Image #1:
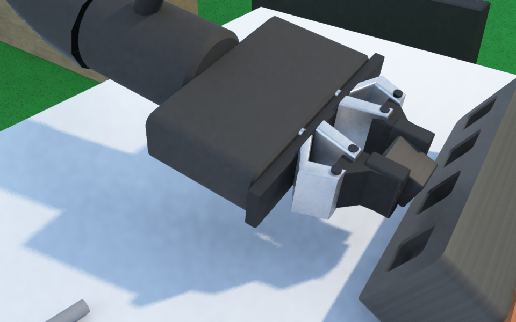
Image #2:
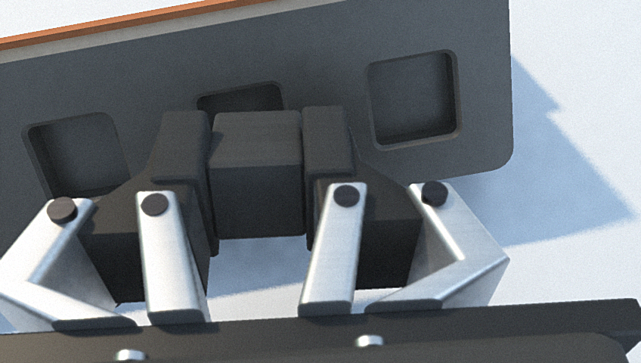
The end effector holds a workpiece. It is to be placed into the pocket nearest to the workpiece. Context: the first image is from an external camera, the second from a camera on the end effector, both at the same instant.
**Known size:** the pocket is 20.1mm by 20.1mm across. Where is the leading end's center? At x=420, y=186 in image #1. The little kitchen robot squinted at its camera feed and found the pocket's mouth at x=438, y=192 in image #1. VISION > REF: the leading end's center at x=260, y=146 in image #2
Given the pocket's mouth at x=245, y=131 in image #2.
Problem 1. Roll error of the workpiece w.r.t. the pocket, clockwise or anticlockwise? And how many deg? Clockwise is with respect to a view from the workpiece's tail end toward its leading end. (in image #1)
9° clockwise
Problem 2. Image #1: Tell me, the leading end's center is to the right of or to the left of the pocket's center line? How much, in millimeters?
3.5 mm left
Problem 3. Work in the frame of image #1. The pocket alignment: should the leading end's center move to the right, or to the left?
Right
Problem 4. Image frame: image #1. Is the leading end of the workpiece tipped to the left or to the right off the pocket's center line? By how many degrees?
8° right
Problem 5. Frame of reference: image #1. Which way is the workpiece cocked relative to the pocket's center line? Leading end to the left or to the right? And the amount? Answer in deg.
8° right
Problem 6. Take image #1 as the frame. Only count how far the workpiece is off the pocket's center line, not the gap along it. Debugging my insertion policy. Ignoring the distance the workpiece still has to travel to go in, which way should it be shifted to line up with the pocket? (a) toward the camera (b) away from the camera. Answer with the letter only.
b
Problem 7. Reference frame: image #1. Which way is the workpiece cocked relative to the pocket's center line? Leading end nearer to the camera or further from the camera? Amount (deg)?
6° nearer
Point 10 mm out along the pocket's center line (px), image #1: x=422, y=177
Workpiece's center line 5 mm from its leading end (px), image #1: x=411, y=179
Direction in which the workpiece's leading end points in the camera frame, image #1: [0.78, 0.62, -0.13]
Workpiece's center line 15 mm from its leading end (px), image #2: x=258, y=183
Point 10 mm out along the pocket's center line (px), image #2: x=242, y=146
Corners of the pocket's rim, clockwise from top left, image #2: x=193, y=99, x=278, y=83, x=295, y=162, x=214, y=177
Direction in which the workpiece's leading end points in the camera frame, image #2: [-0.07, -0.55, 0.83]
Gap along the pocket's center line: 7.9 mm
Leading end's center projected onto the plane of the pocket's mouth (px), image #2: x=262, y=135
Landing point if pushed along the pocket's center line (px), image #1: x=433, y=198
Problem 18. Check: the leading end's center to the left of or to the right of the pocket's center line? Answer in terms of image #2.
Right
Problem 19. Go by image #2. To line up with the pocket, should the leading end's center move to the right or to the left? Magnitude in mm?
4.1 mm left
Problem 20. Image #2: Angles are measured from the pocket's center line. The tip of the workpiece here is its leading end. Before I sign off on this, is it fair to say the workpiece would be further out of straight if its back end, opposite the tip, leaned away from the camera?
Yes
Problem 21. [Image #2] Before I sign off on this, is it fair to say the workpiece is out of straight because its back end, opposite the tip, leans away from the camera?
Yes
